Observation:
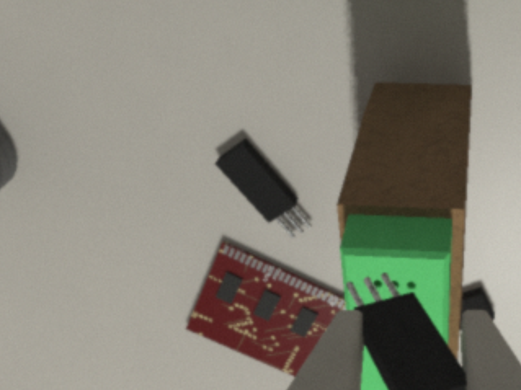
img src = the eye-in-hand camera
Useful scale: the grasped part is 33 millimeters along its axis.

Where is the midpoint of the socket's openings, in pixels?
(394, 284)
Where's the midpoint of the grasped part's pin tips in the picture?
(367, 279)
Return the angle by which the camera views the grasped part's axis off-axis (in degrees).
42
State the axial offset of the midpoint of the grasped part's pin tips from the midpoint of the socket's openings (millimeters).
9.3
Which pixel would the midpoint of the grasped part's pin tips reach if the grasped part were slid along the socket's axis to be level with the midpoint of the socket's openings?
(373, 250)
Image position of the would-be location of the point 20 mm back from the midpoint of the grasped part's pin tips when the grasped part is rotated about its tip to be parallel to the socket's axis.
(351, 354)
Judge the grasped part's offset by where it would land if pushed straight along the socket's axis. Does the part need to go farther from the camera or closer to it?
Farther from the camera, by 7.8 mm.
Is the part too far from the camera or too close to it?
Too close to the camera, by 7.8 mm.
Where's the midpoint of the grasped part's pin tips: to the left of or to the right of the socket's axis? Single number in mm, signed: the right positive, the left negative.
-5.5
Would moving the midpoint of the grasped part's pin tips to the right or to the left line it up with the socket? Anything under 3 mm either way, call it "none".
right
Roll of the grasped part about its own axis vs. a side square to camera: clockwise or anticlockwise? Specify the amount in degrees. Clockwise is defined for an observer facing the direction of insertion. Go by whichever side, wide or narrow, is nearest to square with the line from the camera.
21° clockwise
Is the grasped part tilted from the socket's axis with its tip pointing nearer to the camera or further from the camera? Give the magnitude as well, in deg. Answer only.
5° further
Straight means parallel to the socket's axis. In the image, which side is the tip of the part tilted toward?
Left
